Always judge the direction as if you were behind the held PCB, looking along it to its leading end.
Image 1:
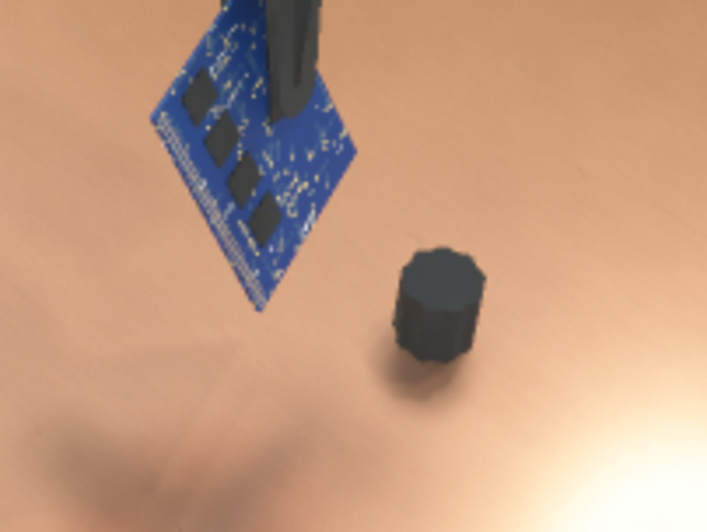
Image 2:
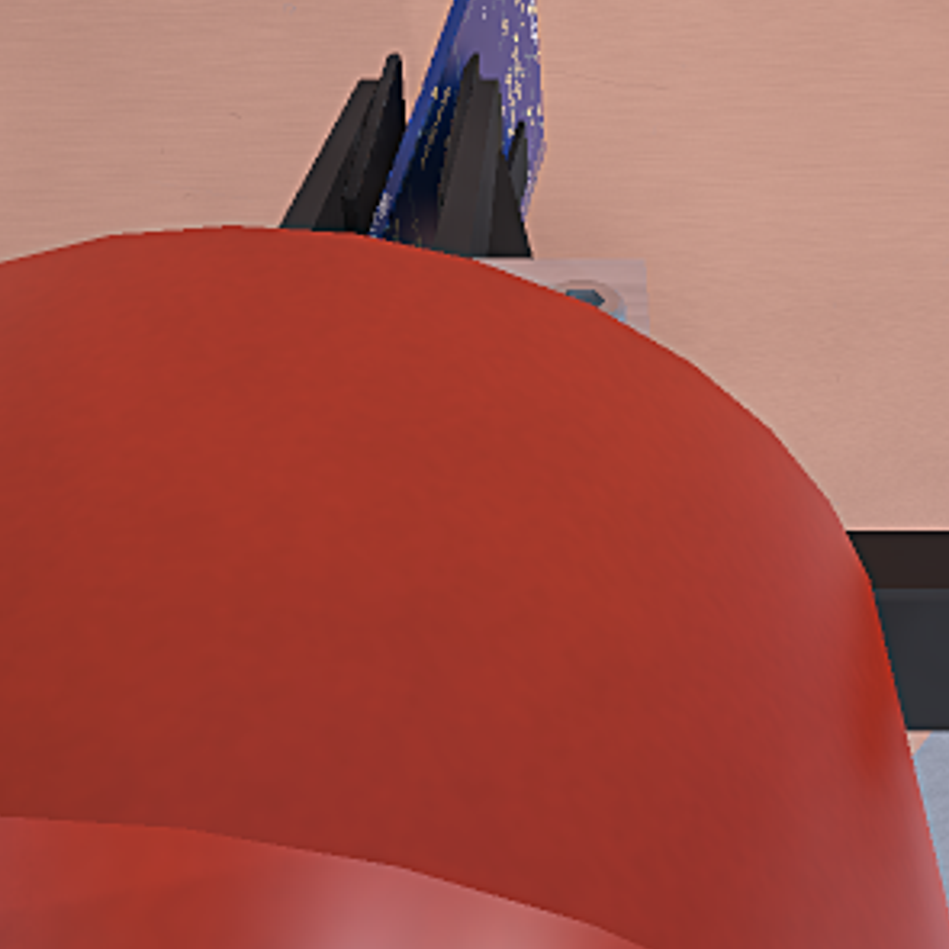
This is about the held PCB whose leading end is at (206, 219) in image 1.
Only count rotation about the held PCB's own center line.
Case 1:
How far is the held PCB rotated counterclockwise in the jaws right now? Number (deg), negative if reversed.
-11
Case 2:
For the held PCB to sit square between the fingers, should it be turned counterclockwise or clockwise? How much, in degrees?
11° counterclockwise
